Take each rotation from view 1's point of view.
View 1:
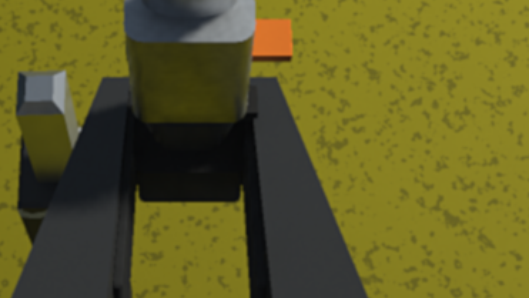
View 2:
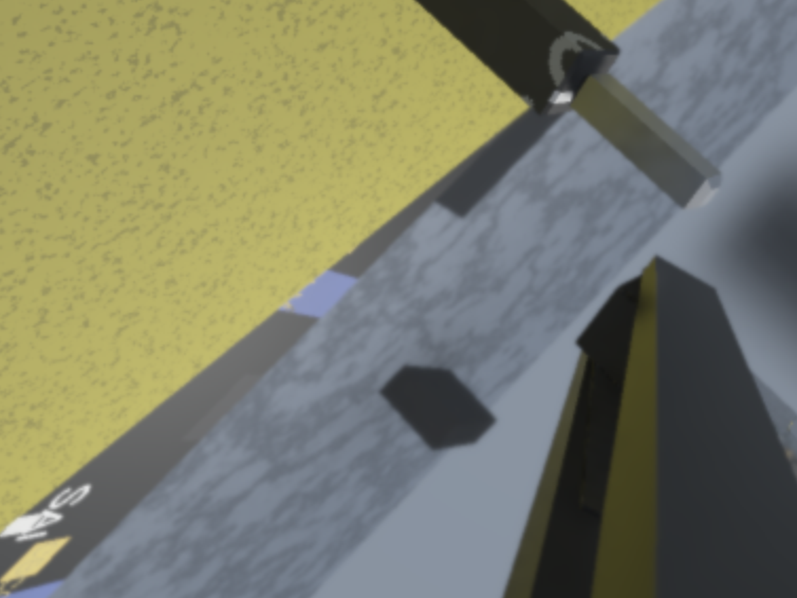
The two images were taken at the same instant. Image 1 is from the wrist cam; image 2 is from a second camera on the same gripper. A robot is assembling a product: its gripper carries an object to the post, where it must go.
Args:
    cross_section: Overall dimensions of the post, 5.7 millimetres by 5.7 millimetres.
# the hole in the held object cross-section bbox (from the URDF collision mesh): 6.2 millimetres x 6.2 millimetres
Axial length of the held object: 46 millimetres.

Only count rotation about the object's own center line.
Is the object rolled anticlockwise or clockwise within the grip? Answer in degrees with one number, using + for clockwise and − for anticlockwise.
0
